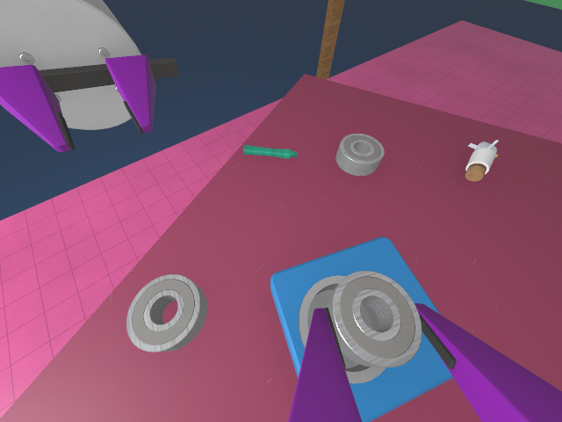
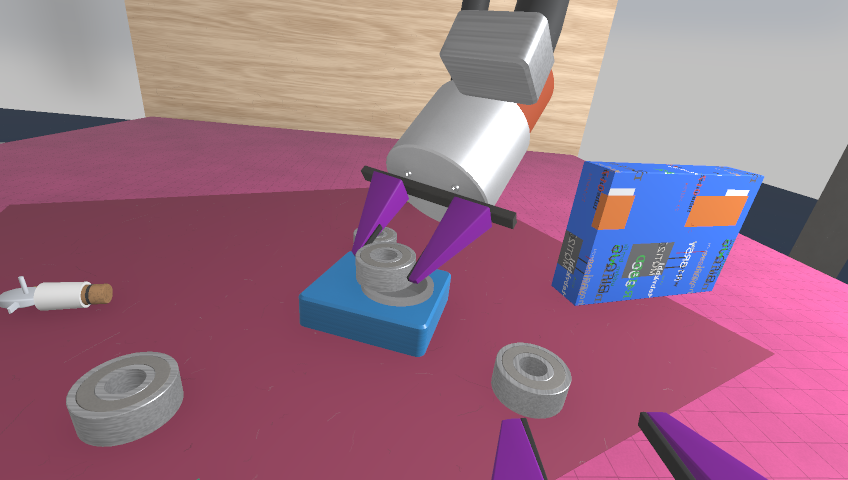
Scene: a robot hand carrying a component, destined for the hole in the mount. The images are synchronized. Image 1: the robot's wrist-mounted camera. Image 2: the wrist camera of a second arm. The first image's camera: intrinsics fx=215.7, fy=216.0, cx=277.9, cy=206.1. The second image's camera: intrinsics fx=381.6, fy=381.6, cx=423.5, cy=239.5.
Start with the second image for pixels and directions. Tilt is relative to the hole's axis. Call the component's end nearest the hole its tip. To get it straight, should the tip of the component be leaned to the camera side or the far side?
Lean it 2° to the camera side.

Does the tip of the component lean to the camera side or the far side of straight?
It leans to the far side, by 2°.

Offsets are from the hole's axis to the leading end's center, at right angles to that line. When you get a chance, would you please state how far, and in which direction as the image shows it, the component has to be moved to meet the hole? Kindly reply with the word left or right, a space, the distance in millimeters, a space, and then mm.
right 7 mm

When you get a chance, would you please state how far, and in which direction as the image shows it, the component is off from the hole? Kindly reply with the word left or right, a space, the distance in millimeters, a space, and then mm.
left 7 mm

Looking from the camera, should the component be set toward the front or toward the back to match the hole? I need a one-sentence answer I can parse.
It should be set toward the front.

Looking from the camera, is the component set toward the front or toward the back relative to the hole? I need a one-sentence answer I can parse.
It is set toward the back.

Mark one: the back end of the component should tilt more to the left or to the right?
right

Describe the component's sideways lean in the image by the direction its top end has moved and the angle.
Left, 3°
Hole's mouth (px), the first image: x=346, y=323
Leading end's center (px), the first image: x=363, y=319
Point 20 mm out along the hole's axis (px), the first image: x=361, y=318
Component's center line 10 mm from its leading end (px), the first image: x=372, y=315
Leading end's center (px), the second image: x=385, y=275
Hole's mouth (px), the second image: x=397, y=281
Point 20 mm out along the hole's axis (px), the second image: x=400, y=250
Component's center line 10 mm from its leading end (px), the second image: x=385, y=260
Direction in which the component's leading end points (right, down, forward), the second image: [-0.05, 0.90, 0.43]
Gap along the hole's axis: 1 mm
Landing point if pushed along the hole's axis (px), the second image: x=385, y=277
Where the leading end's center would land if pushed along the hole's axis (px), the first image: x=362, y=319
